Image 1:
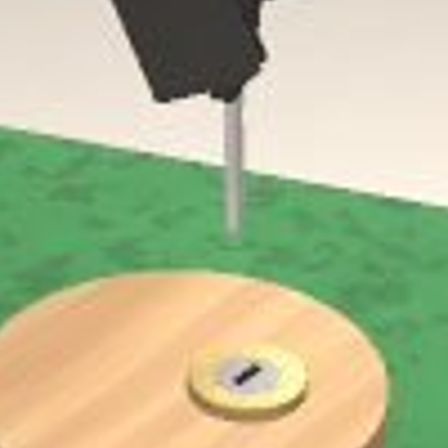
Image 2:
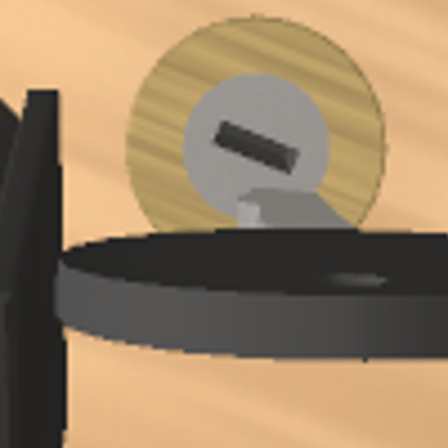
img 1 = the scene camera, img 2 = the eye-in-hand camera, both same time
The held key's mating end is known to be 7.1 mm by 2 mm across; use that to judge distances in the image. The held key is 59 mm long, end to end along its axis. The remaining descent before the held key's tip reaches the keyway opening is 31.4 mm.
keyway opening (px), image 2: (256, 147)
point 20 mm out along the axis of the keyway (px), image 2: (256, 160)
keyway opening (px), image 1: (247, 374)
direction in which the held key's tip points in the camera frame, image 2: [-0.07, -0.02, 1.00]

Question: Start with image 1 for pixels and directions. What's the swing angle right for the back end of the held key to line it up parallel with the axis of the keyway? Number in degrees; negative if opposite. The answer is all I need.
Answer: 2.1

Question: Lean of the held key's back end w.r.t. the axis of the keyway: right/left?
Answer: left
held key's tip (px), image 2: (265, 202)

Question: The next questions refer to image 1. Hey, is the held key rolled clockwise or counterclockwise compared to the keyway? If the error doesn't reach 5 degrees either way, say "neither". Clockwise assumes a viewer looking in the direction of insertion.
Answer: counterclockwise

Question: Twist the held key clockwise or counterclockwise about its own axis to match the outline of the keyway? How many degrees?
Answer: clockwise, 21.1 degrees
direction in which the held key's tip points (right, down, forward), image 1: [0.04, 0.80, 0.59]
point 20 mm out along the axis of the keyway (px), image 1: (249, 286)
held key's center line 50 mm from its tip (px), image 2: (338, 301)

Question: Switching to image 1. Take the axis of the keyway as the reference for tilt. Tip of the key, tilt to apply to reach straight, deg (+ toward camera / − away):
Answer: 3.4°

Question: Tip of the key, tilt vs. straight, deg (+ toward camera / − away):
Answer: -3.4°
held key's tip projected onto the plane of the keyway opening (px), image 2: (263, 175)
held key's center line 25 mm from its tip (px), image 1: (234, 117)
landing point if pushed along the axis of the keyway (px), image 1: (234, 374)
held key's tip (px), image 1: (237, 233)

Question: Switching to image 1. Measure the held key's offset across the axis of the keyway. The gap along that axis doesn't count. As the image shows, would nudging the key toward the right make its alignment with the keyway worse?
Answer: No
